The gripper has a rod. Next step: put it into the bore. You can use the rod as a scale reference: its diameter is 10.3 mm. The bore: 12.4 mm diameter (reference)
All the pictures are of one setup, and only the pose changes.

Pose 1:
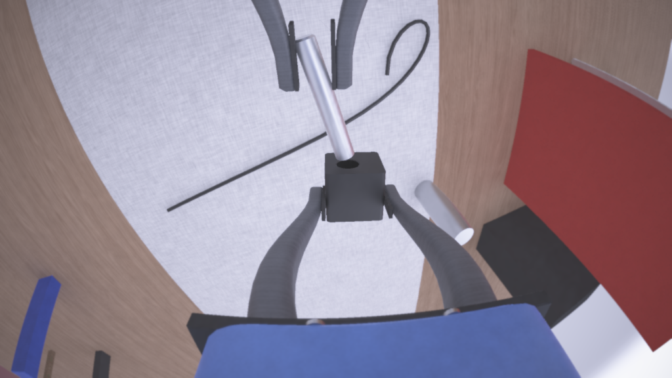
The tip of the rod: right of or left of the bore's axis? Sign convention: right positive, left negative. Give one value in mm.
-1.2
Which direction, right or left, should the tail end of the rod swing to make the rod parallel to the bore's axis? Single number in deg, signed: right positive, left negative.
15
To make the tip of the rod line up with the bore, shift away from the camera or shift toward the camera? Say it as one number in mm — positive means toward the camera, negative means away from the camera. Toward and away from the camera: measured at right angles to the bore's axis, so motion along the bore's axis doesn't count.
-1.9
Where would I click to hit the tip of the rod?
(345, 156)
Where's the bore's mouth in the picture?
(347, 163)
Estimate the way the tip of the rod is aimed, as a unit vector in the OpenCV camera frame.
[0.29, 0.74, 0.60]

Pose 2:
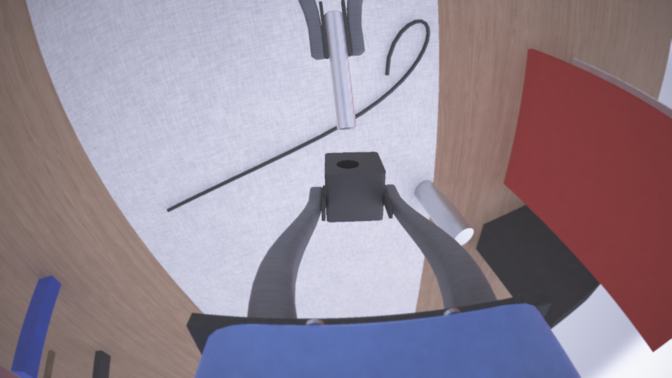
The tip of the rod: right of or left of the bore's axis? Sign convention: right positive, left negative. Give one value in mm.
-0.4
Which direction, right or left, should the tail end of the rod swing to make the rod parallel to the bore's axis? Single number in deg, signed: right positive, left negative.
6
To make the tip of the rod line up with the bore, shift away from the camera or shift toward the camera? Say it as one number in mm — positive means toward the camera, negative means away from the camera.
4.6
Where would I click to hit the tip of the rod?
(346, 129)
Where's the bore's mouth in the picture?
(347, 163)
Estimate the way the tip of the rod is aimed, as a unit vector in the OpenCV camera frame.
[0.11, 0.97, 0.22]

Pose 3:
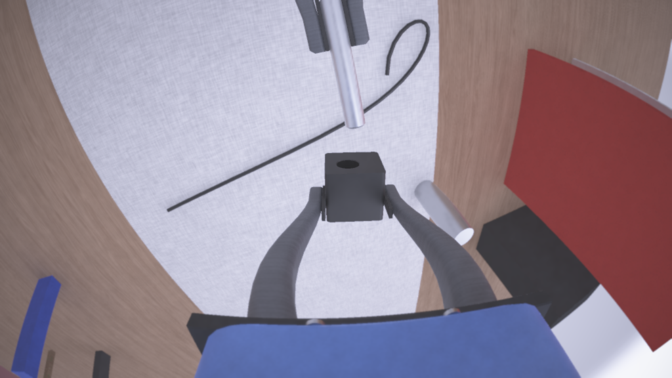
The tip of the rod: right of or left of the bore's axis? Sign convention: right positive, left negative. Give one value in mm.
4.2
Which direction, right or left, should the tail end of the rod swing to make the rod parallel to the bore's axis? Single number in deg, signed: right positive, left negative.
10
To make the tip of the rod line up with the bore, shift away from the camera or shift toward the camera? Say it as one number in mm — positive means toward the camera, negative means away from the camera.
-3.0
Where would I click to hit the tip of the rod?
(355, 126)
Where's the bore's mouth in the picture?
(347, 163)
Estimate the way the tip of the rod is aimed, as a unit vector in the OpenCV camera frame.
[0.20, 0.88, 0.44]

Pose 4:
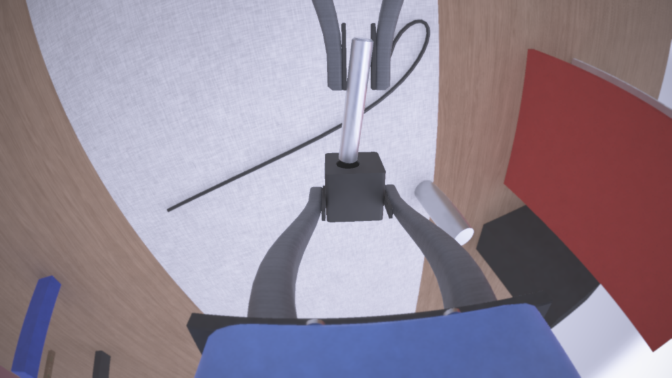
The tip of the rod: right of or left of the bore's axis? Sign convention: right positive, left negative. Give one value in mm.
-0.1
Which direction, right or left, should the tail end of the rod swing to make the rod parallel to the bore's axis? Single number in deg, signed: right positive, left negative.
-7
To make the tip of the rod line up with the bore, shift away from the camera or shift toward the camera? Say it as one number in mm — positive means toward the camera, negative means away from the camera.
2.6
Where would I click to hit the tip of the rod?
(347, 159)
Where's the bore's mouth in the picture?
(347, 163)
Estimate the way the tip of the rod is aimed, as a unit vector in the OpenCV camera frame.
[-0.09, 0.82, 0.56]

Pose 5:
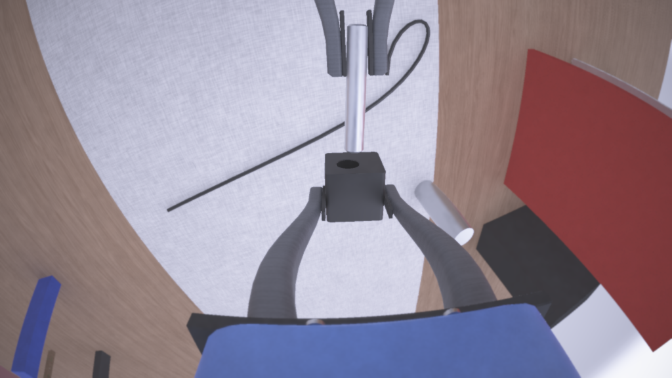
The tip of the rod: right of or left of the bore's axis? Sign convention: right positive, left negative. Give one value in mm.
3.2
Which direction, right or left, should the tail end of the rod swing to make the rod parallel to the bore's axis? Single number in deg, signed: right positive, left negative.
-2
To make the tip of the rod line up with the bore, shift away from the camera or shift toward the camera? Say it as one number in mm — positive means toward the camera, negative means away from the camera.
0.2
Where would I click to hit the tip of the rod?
(353, 150)
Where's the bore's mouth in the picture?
(347, 163)
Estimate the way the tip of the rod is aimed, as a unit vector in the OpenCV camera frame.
[-0.02, 0.90, 0.44]
